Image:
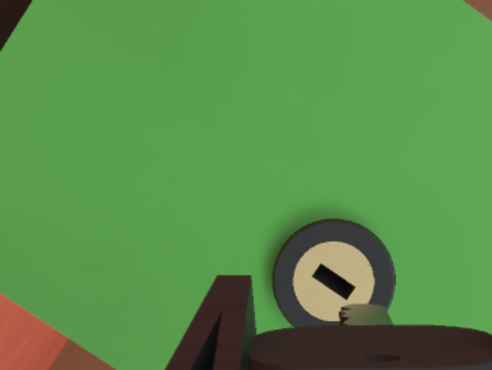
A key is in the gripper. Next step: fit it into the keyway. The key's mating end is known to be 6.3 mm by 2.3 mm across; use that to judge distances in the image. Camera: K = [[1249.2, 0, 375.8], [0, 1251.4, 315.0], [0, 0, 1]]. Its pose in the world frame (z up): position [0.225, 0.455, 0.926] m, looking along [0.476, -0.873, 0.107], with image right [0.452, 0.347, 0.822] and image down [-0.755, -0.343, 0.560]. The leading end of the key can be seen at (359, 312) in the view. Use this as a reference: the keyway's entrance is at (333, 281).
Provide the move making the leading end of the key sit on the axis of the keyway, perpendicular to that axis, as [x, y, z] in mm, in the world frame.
[-1.4, -1.1, -3.7]
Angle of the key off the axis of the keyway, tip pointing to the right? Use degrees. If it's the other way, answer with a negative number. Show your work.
Tip at (359, 312)
30 mm back along its center line: (373, 351)
If it were straight, that would be at (359, 358)
The difference has a component of 14.1 px to the right
At about 9.09 px/mm, that's 14.1 / 9.09 = 1.6 mm
Its back end leans asin(1.6 / 30) = 3° that way, so its tip points to the left
So: -3
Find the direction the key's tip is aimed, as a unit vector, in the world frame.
[0.55, -0.83, -0.03]
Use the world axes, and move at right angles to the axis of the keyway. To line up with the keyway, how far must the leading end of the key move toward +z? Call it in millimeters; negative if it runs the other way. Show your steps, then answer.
Move to the right ≈ -4.0 mm, along [0.46, 0.34, 0.82]
Move toward the bottom of the picture ≈ -0.6 mm, along [-0.66, -0.49, 0.57]
z: -4.0 × 0.82 + -0.6 × 0.57 = -3.6 mm
So: -3.6
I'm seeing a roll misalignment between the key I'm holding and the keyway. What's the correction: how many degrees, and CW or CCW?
35° CW
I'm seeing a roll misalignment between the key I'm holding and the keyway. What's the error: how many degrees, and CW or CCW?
35° CCW
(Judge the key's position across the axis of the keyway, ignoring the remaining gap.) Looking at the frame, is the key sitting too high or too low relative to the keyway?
Too low
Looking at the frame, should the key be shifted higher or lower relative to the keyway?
Higher
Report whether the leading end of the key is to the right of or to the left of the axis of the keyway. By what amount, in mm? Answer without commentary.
Right, 4.0 mm
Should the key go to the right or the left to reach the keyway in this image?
The left
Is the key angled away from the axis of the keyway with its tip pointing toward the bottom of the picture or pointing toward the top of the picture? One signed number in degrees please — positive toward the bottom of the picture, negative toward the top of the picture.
1
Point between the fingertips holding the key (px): (376, 335)
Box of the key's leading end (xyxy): [352, 303, 366, 320]
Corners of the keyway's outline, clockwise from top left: (320, 262), (356, 286), (346, 300), (311, 276)
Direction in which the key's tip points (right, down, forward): [-0.06, -0.15, 0.99]
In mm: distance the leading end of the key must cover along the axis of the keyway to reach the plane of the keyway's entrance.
Unclear from nearly end-on: roughly 11 to 31 mm. A side view would settle it.
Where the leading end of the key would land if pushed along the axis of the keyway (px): (360, 285)
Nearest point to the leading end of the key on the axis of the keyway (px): (329, 307)
